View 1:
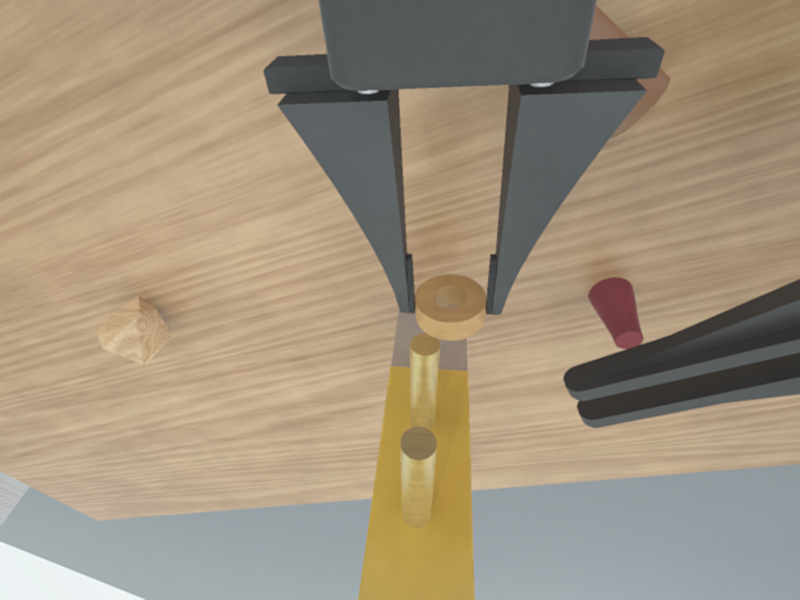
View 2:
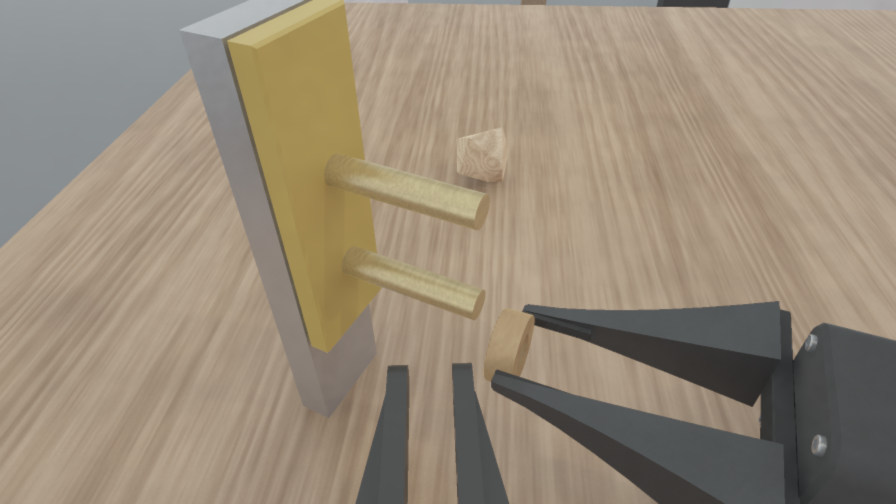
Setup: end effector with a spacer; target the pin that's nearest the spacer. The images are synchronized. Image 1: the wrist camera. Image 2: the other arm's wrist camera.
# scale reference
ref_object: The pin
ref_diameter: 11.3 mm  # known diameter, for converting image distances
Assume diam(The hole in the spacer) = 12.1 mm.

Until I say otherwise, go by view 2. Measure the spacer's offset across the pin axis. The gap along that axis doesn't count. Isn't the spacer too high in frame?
No

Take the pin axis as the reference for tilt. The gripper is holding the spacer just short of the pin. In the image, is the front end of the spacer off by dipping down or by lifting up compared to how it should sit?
down

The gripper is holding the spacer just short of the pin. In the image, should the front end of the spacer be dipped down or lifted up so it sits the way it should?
up

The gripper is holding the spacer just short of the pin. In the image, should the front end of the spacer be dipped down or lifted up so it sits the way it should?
up

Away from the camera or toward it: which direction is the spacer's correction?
Away from the camera.

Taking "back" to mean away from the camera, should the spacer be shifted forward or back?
back

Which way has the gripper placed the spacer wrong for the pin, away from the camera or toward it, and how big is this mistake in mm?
Toward the camera, 1 mm.
